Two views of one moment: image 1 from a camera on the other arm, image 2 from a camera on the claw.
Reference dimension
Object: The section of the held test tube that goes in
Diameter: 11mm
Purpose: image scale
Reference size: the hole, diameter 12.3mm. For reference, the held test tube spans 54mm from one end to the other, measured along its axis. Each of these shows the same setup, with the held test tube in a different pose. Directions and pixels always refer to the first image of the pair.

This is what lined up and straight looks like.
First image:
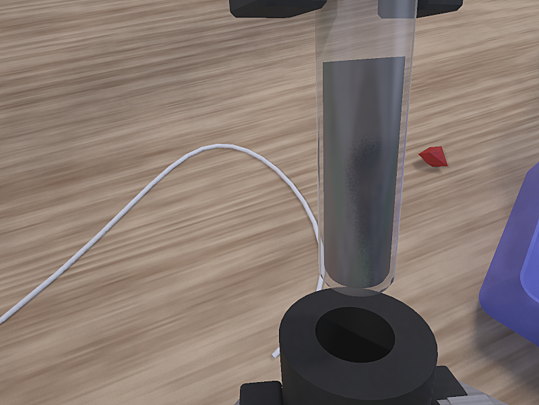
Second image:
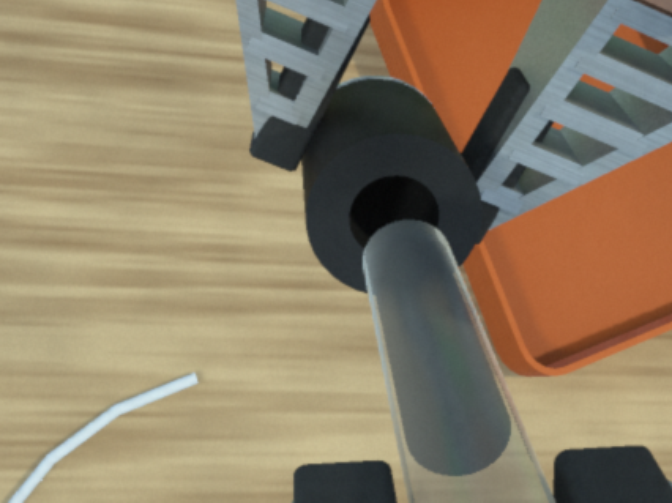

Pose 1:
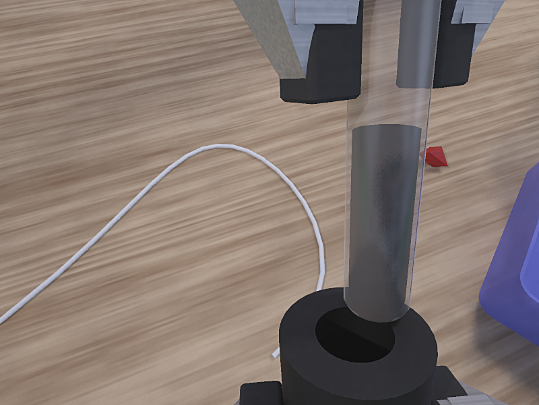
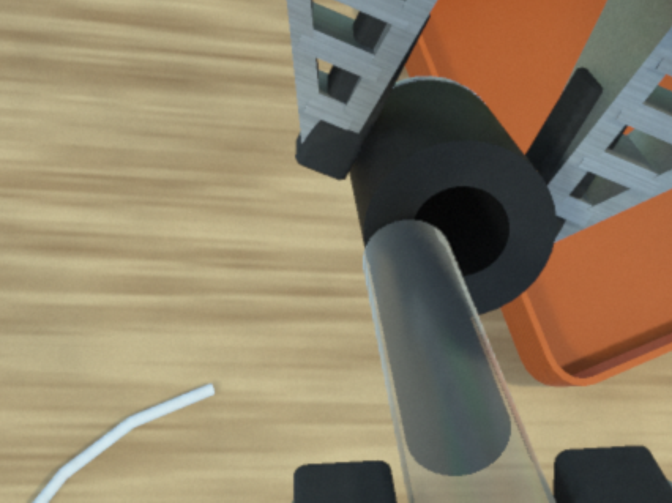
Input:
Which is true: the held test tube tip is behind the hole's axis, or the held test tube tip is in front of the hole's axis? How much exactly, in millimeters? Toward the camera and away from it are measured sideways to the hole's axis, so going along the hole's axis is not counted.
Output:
behind, 6.6 mm
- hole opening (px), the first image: (354, 331)
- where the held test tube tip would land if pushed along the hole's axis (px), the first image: (375, 308)
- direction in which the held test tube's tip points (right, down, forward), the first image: [0.06, 0.93, 0.36]

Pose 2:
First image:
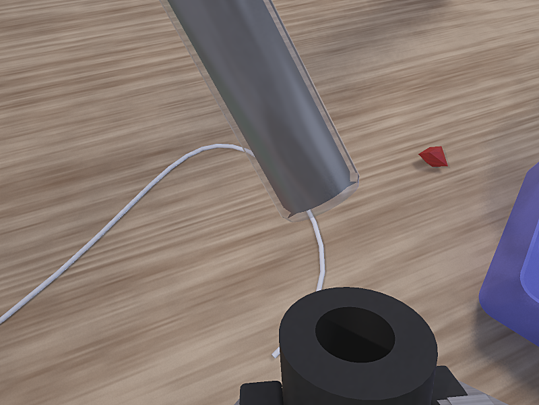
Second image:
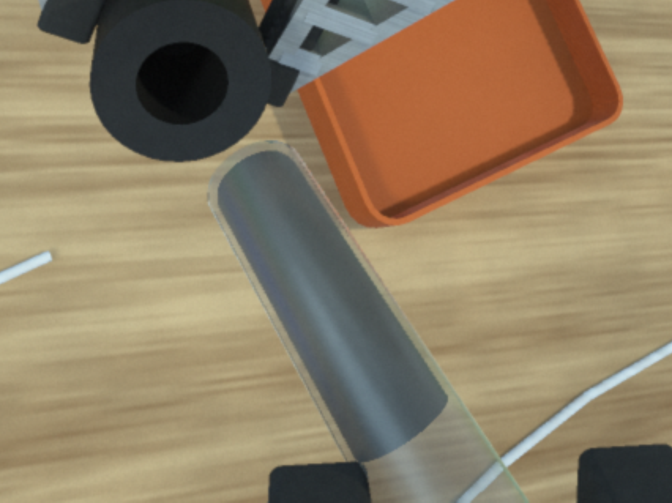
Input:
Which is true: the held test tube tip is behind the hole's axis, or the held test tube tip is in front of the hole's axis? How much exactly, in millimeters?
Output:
in front, 4.2 mm
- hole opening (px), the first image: (354, 331)
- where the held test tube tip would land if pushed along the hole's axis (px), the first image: (323, 349)
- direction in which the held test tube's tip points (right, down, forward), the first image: [0.49, 0.85, 0.18]

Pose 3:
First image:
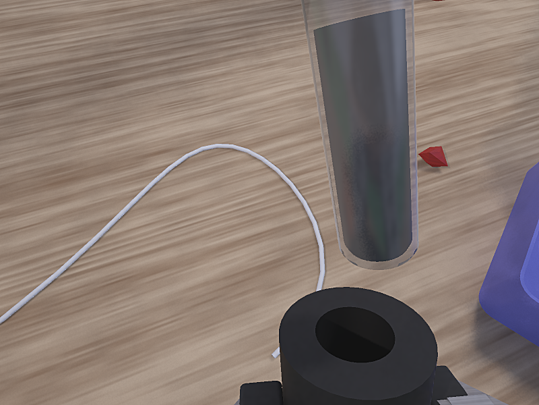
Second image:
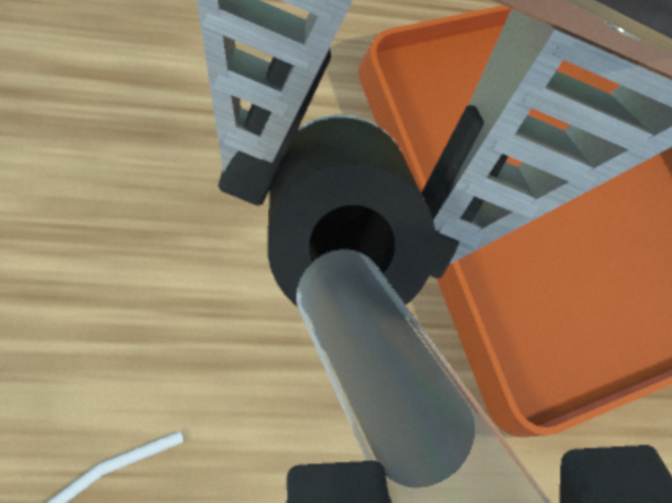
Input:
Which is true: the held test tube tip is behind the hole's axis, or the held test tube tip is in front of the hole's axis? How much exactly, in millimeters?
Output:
behind, 1.2 mm
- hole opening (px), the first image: (354, 331)
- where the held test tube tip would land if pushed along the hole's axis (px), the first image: (373, 329)
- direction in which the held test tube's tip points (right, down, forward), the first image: [0.22, 0.86, 0.46]
